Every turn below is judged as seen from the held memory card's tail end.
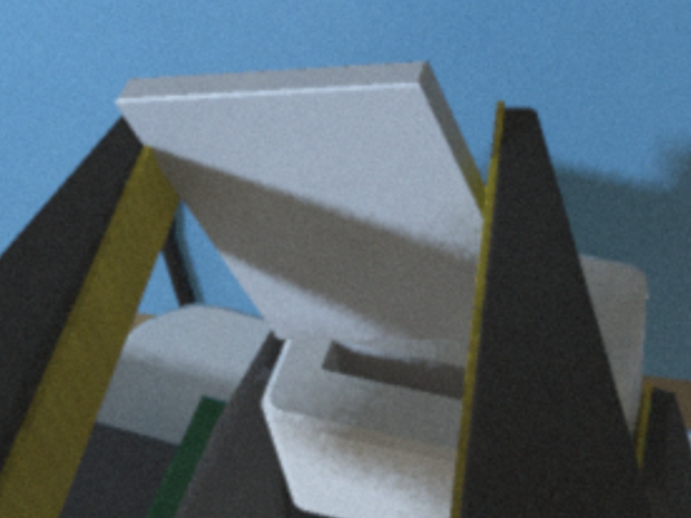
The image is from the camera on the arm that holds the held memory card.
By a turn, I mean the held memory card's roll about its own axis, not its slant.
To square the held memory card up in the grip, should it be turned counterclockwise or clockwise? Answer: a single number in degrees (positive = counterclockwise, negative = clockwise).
7
